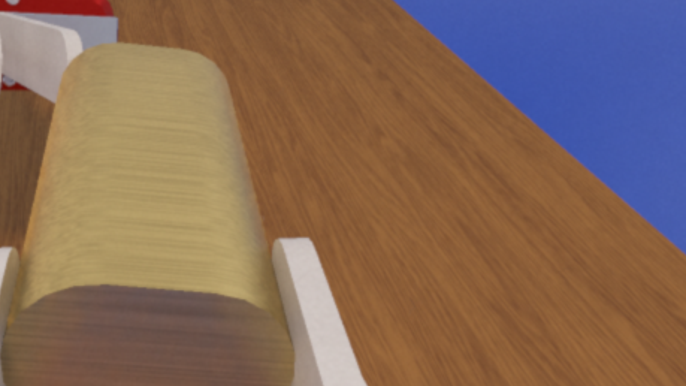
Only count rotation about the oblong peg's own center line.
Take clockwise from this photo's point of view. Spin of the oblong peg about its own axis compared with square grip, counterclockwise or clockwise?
clockwise
